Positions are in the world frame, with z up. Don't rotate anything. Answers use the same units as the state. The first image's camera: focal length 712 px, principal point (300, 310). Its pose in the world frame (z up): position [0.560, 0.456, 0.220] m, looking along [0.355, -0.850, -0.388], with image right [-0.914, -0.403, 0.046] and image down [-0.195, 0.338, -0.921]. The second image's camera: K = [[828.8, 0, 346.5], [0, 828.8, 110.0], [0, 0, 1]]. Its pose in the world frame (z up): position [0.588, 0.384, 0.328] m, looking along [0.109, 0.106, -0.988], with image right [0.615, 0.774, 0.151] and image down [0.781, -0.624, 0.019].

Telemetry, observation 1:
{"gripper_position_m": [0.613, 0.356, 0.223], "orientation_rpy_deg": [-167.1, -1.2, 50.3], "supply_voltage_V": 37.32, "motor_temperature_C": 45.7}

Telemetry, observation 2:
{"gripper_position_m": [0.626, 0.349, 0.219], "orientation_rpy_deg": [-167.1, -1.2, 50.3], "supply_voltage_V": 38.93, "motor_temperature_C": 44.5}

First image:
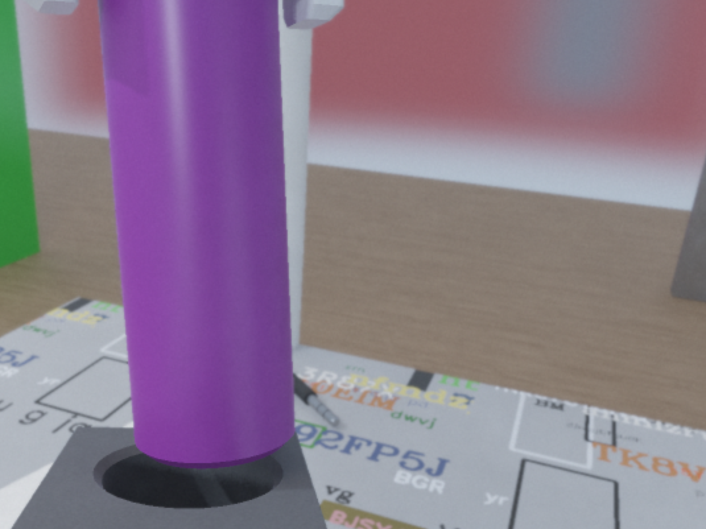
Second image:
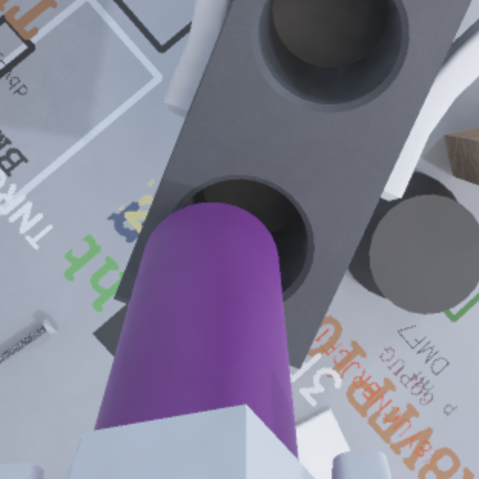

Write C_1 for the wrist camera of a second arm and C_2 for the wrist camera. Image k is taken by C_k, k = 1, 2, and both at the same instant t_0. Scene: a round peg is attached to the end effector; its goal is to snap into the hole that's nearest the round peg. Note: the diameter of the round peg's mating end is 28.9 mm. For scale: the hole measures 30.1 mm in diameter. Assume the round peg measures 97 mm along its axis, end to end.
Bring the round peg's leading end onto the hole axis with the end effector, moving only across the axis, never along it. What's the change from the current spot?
[0.002, 0.006, 0.001]

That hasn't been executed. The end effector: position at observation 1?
[0.613, 0.356, 0.223]

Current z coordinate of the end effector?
0.219 m

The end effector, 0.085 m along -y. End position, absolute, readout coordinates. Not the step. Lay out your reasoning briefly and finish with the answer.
Now at [0.626, 0.349, 0.219]
Move by [0.000, -0.085, 0.000]
x: 0.626 + 0.000 = 0.626
y: 0.349 - 0.085 = 0.264
z: 0.219 + 0.000 = 0.219
So: [0.626, 0.264, 0.219]
